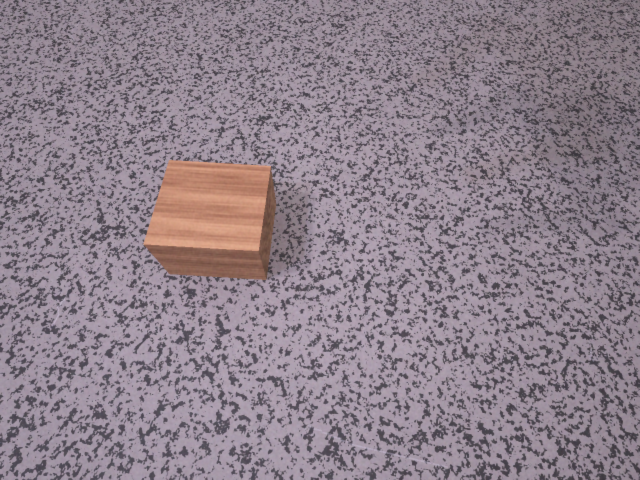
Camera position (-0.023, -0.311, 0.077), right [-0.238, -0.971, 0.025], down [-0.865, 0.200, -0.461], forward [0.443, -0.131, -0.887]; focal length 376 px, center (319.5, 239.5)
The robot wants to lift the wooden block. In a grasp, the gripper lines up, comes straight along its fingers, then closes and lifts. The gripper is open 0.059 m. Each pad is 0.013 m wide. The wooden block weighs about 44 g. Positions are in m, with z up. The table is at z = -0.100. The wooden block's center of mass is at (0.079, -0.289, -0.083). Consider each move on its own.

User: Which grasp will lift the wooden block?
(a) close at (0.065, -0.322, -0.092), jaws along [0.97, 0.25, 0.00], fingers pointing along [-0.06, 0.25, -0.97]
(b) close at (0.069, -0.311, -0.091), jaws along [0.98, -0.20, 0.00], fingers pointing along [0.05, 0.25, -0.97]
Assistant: (b)

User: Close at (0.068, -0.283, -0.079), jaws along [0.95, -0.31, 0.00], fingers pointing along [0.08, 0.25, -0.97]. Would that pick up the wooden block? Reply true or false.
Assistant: false

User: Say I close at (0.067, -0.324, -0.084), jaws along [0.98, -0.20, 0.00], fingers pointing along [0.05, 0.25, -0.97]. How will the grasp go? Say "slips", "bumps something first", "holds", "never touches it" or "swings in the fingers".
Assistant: never touches it
